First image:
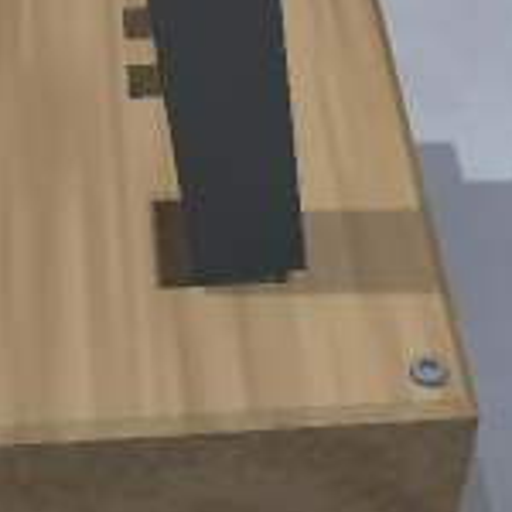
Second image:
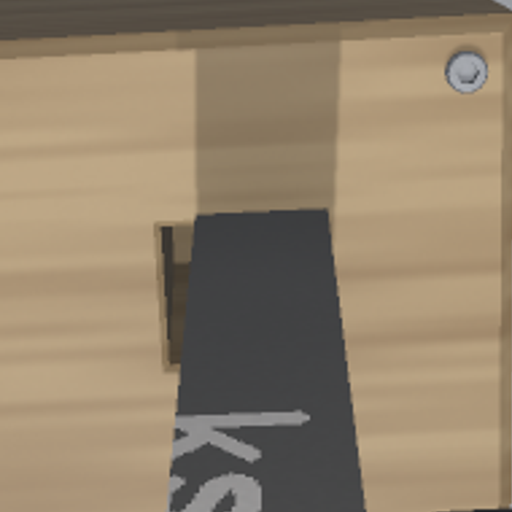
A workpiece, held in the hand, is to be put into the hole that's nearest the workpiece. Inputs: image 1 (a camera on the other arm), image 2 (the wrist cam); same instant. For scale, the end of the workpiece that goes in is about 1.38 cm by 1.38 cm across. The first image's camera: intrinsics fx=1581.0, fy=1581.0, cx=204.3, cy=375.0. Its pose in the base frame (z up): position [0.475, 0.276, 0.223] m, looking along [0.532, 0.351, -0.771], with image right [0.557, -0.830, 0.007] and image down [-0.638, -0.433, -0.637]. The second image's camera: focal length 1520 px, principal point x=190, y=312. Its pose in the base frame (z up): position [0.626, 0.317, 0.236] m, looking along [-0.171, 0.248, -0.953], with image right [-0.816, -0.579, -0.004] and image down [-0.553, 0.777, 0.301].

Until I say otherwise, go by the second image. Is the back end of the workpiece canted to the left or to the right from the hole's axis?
left
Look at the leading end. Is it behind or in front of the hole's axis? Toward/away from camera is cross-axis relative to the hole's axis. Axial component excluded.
in front
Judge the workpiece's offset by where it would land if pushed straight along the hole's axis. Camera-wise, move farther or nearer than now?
Farther
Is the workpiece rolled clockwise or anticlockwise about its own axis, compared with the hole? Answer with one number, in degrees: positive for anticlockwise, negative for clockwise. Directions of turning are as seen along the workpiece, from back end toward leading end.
1
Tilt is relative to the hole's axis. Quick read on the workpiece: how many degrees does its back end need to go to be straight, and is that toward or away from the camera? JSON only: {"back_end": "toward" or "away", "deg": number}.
{"back_end": "toward", "deg": 7}
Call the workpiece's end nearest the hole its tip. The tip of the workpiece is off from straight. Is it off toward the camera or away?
toward
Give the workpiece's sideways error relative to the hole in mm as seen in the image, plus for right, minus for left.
+3.1 mm
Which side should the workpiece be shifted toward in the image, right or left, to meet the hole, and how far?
Left, 3.1 mm
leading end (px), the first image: x=245, y=238
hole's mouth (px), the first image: x=218, y=236
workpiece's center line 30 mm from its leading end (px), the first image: x=219, y=44
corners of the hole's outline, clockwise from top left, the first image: x=153, y=197, x=273, y=190, x=286, y=278, x=161, y=285
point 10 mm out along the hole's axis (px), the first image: x=219, y=179
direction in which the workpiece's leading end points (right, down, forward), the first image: [0.11, 0.66, 0.75]
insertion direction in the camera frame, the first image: [-0.01, 0.64, 0.77]
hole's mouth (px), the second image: x=237, y=294
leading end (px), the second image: x=264, y=272
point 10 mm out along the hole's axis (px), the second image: x=240, y=323
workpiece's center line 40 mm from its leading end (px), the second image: x=267, y=462
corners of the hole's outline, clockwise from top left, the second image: x=160, y=228, x=307, y=220, x=312, y=359, x=169, y=366
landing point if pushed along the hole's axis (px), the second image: x=263, y=266
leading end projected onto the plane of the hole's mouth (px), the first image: x=244, y=251
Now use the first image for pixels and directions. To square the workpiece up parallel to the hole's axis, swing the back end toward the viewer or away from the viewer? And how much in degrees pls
toward, 2 degrees
